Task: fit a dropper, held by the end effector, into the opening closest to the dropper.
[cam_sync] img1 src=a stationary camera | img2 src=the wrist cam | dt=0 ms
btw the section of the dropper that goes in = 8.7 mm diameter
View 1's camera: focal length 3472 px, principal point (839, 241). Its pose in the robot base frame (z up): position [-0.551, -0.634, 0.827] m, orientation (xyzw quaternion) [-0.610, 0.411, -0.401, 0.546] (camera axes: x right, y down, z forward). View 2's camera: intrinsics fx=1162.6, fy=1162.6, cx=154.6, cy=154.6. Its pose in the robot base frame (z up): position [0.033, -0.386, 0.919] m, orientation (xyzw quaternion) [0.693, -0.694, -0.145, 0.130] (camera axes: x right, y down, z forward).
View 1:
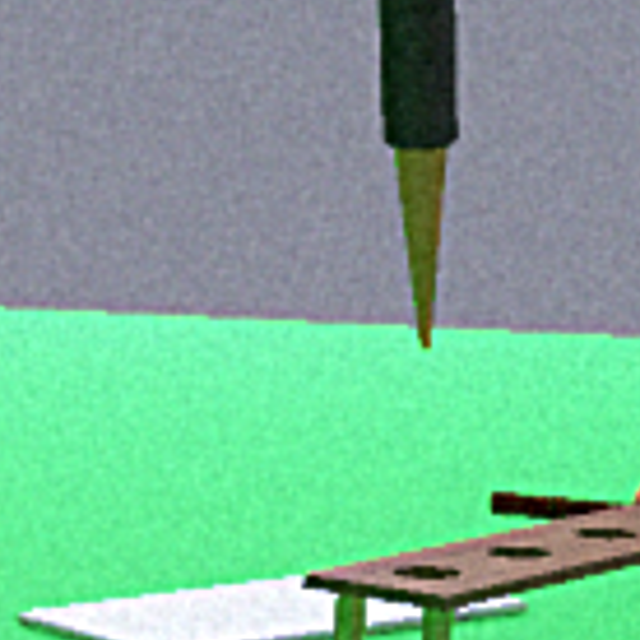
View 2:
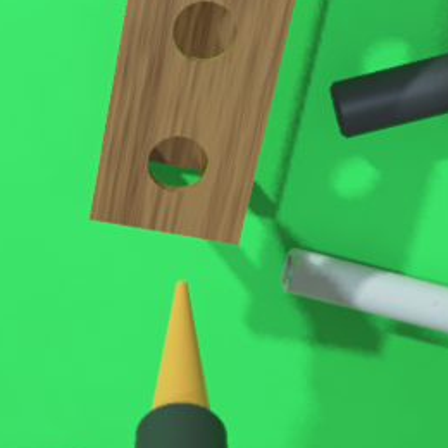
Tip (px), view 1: (425, 349)
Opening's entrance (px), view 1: (427, 572)
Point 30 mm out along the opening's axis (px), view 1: (432, 388)
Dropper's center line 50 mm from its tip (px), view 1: (417, 38)
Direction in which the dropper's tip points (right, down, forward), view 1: [0.00, 0.98, 0.19]
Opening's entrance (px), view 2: (177, 164)
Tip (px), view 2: (182, 285)
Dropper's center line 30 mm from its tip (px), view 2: (181, 416)
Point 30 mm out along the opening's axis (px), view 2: (177, 238)
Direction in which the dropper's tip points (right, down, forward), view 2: [0.02, -0.48, 0.88]
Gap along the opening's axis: 0.0369 m
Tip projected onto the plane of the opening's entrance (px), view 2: (182, 188)
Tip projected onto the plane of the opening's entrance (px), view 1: (418, 577)
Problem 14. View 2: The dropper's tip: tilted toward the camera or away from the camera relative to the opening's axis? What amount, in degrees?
Toward, 6°
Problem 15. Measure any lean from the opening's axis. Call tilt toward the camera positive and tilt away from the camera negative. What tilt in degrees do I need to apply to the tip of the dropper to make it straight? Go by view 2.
-6°
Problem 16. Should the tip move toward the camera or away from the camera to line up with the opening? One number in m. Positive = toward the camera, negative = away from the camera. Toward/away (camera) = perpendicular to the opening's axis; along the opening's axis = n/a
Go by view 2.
0.0048
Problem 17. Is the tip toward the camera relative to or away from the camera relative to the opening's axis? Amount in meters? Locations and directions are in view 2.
Away, 0.0048 m
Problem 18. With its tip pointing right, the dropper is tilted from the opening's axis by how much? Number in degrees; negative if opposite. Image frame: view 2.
0
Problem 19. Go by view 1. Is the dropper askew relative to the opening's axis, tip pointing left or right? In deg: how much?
Right, 3°
